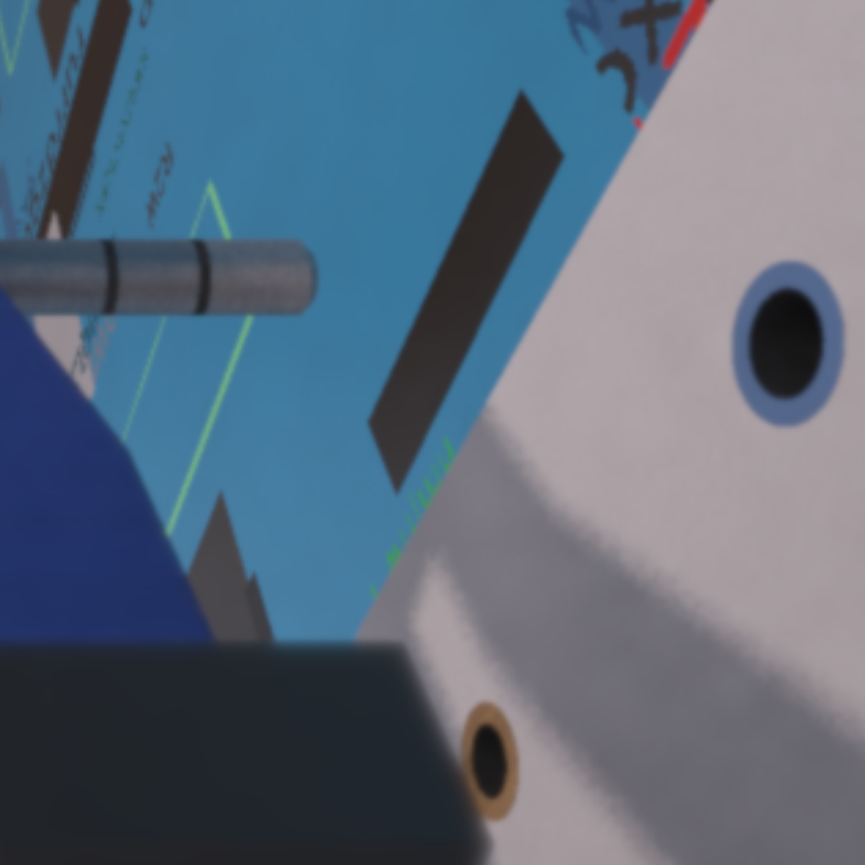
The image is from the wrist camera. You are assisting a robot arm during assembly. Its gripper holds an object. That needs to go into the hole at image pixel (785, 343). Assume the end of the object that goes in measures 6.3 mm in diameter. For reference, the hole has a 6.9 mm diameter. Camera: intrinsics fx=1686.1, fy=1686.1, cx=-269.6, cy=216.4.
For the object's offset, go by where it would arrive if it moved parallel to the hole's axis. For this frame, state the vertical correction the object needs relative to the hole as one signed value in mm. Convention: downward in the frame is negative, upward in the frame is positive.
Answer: -1.8 mm
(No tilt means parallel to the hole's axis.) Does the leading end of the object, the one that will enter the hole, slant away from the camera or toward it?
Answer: toward
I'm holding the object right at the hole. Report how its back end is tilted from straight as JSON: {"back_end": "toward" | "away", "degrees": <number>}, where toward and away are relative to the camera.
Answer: {"back_end": "away", "degrees": 3}
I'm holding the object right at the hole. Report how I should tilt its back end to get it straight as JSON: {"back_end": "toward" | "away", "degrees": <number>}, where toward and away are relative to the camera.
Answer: {"back_end": "toward", "degrees": 3}
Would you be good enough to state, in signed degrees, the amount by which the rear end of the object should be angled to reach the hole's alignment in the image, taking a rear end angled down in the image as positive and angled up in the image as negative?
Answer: -5°
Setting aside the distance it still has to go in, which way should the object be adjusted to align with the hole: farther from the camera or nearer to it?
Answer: Nearer
